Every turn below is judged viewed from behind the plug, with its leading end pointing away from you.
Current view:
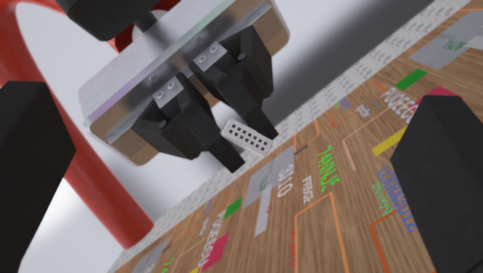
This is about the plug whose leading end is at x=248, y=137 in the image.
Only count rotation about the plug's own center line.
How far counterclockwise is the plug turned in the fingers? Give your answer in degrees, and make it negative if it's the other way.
-21
